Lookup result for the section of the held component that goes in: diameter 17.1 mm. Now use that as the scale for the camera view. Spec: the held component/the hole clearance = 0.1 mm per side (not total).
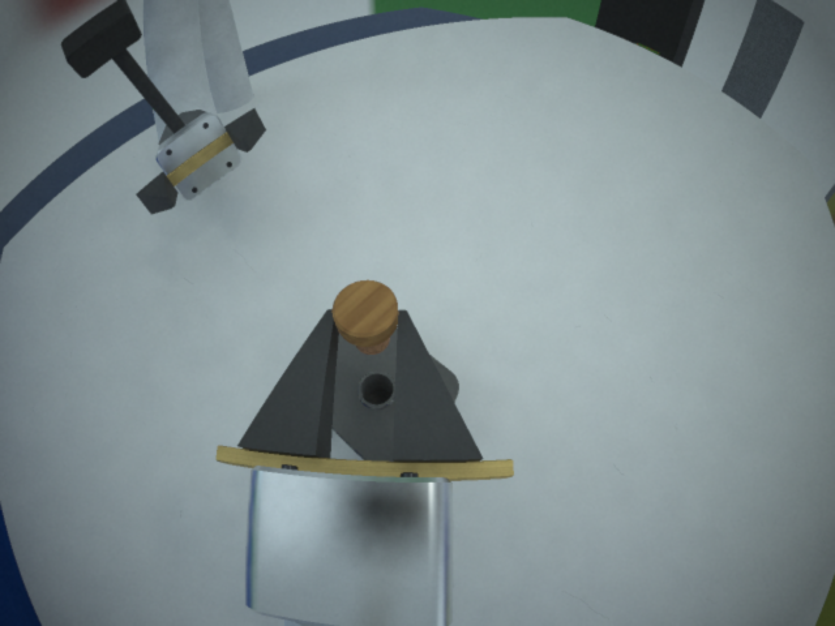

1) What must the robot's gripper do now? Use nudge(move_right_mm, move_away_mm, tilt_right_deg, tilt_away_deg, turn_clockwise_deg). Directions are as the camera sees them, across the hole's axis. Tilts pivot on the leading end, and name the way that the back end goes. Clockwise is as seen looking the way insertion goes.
nudge(-3.3, -6.9, 1, 2, 0)
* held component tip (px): (371, 338)
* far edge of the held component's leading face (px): (368, 322)
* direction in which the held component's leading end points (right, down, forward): [-0.01, 0.49, 0.87]
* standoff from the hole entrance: 43.1 mm
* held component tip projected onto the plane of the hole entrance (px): (380, 375)
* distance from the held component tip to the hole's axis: 7.7 mm
